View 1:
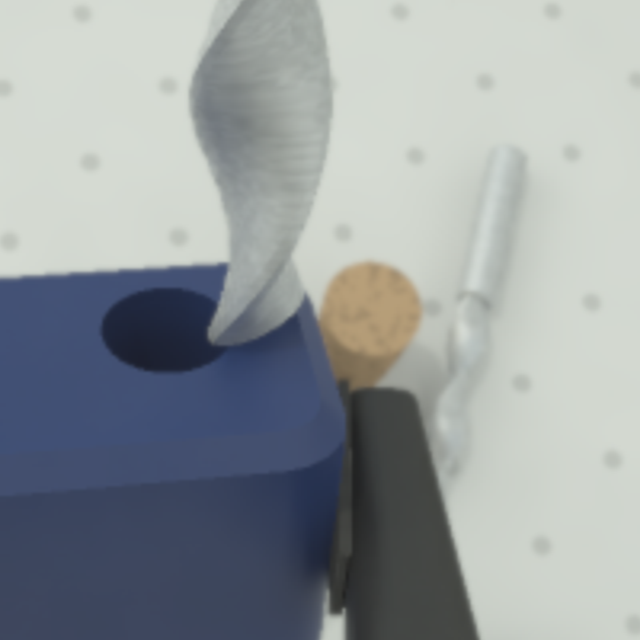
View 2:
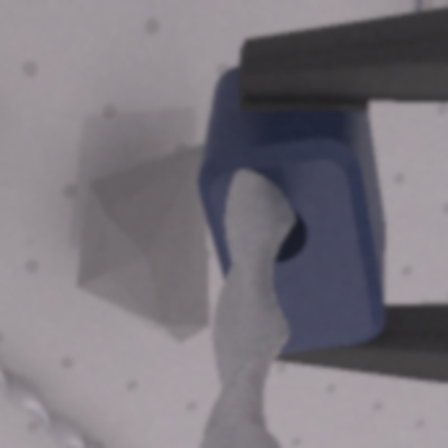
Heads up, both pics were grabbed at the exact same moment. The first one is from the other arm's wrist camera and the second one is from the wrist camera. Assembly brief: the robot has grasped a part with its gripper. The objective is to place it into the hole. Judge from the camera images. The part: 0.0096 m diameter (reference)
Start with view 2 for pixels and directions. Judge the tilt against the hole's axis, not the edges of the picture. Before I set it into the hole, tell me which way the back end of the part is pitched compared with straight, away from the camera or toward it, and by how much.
Away from the camera by 2°

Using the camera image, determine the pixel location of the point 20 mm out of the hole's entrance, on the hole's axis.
(264, 318)

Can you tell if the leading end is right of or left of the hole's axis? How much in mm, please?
left, 2.1 mm

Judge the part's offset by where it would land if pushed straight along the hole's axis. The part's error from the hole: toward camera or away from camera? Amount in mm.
Toward camera, 6.5 mm.

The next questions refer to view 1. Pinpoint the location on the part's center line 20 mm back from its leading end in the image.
(260, 77)

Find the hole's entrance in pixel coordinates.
(167, 329)

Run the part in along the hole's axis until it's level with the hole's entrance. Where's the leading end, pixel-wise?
(256, 322)

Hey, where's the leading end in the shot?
(257, 313)

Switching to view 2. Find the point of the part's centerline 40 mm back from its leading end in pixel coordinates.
(246, 388)

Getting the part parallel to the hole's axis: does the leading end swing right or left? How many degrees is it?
right, 1°

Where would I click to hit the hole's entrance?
(273, 233)

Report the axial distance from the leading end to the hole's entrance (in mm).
0.9 mm

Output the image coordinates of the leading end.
(262, 193)

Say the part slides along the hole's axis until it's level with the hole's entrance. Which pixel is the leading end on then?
(263, 190)
